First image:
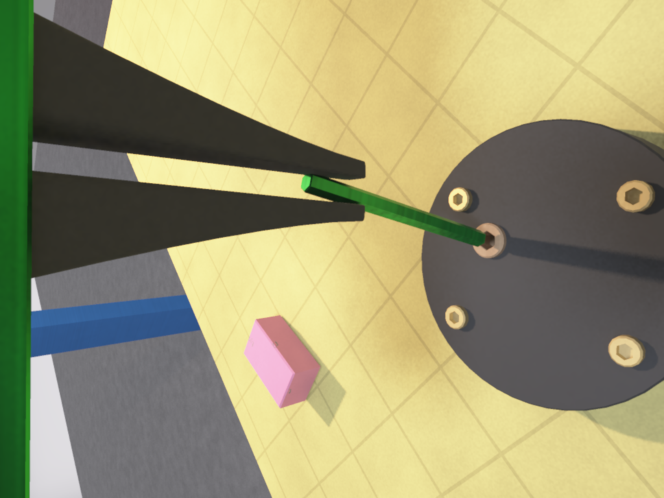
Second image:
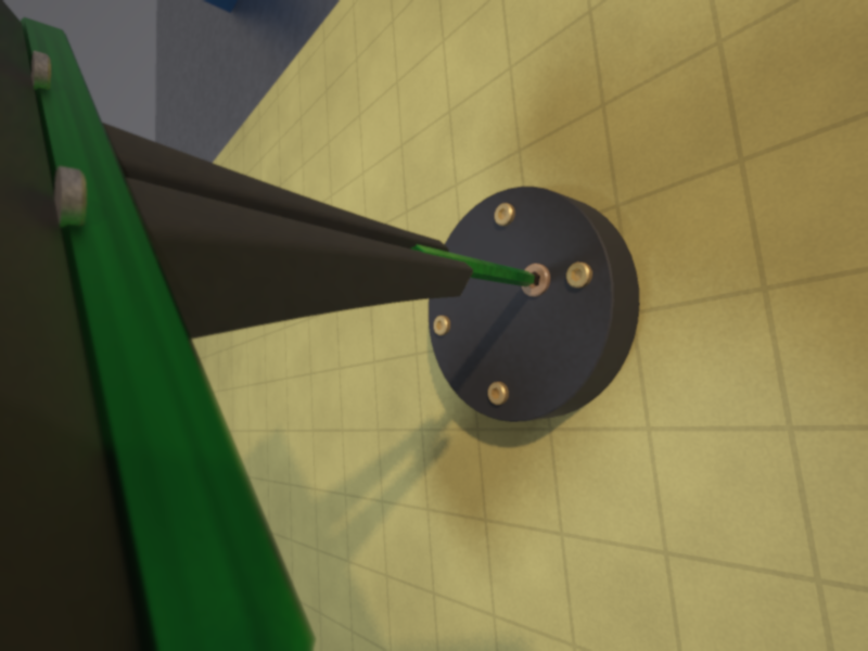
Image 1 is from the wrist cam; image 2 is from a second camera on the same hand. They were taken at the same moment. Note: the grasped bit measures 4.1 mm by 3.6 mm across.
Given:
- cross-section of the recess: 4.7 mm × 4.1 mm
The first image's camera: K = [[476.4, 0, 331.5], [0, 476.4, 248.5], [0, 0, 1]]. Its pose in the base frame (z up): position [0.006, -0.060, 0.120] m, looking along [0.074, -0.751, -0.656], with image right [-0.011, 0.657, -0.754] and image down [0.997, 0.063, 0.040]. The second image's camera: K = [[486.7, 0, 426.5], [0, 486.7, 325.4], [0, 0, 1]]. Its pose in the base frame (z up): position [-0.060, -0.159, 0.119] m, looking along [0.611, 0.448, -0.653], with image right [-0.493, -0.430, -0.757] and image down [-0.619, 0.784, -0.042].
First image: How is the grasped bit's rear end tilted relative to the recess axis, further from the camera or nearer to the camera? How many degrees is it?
Further, 6.3°

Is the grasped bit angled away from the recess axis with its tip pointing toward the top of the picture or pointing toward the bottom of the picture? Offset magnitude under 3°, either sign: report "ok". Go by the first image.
Down

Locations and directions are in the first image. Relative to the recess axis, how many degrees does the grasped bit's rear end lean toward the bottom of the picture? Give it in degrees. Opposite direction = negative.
-14.0

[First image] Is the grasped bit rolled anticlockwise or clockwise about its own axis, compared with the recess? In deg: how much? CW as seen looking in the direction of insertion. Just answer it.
Anticlockwise, 2.1°

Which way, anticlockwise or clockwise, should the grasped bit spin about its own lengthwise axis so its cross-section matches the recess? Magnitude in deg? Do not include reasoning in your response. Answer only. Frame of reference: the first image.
Clockwise, 2.1°

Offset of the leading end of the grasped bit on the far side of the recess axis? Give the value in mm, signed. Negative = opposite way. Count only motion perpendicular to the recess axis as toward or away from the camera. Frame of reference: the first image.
0.1

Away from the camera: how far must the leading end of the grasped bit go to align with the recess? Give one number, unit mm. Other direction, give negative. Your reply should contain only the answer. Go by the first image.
-0.1

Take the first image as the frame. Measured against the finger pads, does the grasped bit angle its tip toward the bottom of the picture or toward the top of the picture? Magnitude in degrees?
Down, 11.1°
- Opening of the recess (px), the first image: (486, 240)
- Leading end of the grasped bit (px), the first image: (479, 238)
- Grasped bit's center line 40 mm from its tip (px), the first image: (348, 195)
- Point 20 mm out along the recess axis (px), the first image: (437, 243)
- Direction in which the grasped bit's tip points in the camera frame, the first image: [0.81, 0.20, 0.55]
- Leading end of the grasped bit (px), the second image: (527, 279)
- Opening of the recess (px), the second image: (532, 279)
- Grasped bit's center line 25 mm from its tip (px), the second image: (482, 270)
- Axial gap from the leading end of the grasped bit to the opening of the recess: 2.9 mm
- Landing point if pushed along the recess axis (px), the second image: (534, 280)
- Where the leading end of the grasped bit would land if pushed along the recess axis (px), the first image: (486, 238)

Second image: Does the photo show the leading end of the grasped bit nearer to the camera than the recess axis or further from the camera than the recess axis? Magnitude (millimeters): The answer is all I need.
Nearer, 0.5 mm
